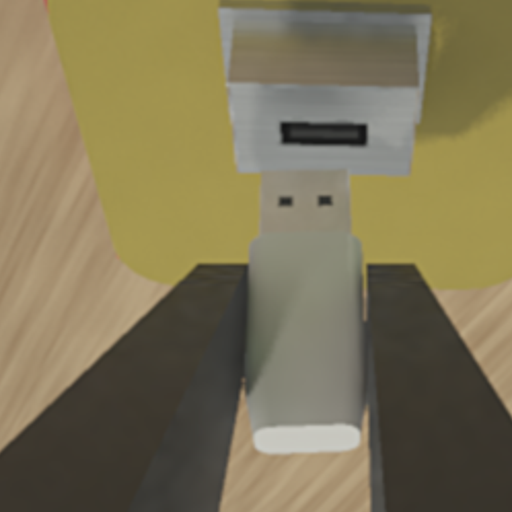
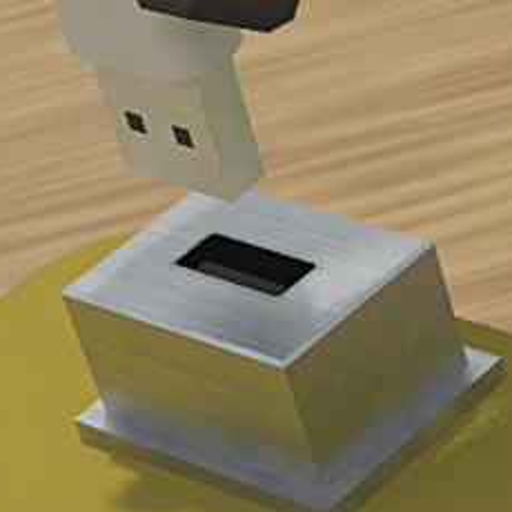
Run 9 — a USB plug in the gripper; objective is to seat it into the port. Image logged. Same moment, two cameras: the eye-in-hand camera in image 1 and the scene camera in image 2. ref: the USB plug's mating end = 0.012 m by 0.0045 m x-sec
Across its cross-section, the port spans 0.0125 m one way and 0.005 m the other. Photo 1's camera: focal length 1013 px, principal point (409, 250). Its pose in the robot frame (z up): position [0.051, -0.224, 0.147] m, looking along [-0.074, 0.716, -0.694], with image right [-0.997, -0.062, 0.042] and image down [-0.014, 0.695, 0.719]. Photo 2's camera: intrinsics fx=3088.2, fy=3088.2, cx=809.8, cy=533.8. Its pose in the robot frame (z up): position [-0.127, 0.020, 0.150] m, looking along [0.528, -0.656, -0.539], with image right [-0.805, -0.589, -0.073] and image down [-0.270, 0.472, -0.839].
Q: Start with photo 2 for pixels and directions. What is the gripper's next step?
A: Shift the USB plug 1.4 mm right and 1.9 mm towards the camera. Then guide it straight in.
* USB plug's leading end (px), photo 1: (305, 179)
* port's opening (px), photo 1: (324, 133)
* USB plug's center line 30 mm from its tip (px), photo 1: (306, 369)
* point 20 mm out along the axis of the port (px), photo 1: (321, 247)
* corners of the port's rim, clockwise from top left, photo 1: (279, 120), (368, 122), (367, 146), (280, 144)
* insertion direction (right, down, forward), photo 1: [-0.03, -0.81, 0.58]
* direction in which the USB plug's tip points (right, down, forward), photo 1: [-0.06, -0.81, 0.58]
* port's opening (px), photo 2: (245, 264)
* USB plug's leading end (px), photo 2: (196, 173)
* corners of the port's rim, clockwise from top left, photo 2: (171, 264), (212, 232), (319, 265), (278, 298)
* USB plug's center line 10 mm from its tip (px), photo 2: (164, 69)
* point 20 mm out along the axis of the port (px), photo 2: (176, 57)
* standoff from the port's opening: 8.4 mm
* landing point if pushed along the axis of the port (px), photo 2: (224, 258)
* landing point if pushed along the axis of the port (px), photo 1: (307, 133)
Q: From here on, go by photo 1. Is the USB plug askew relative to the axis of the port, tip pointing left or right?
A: left
